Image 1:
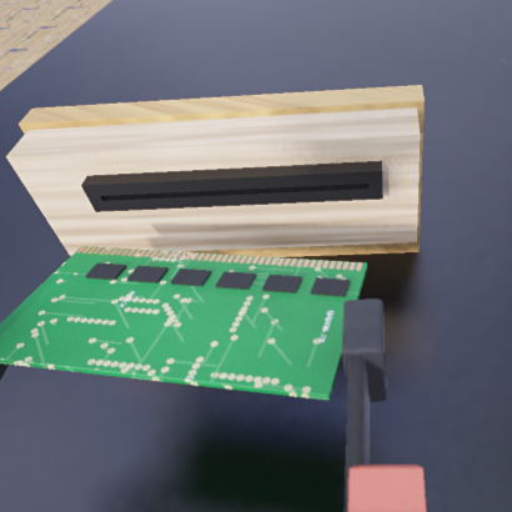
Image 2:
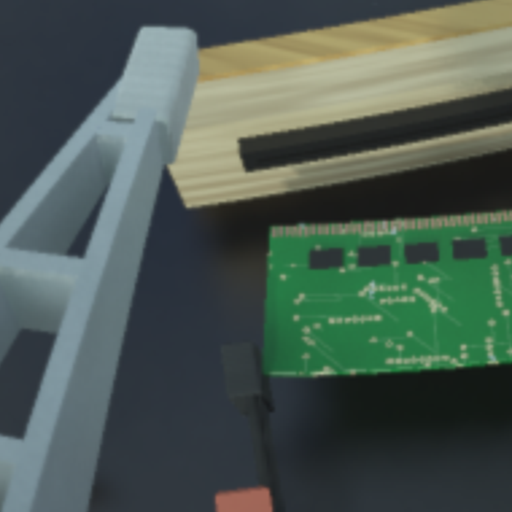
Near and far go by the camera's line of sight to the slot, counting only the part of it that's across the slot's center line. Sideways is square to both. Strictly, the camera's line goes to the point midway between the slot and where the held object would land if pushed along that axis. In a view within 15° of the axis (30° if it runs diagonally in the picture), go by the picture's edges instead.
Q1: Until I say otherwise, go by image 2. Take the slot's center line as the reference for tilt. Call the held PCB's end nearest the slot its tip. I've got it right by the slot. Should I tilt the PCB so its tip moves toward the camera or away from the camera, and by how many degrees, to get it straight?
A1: Tip toward the camera, 10°

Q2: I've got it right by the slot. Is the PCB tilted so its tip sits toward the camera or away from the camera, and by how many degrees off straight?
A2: Tip away from the camera, 10°

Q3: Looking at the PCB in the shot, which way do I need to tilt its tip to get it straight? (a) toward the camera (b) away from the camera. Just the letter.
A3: a

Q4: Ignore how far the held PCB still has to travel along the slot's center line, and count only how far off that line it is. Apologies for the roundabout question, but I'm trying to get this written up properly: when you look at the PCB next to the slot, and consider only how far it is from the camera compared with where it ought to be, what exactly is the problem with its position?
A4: It's too far from the camera

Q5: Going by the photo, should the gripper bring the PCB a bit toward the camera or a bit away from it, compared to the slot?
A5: A bit toward the camera, 1.6 mm.

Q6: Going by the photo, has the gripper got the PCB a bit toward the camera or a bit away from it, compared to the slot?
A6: A bit away from the camera, 1.6 mm.

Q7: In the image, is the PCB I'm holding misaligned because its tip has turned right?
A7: Yes
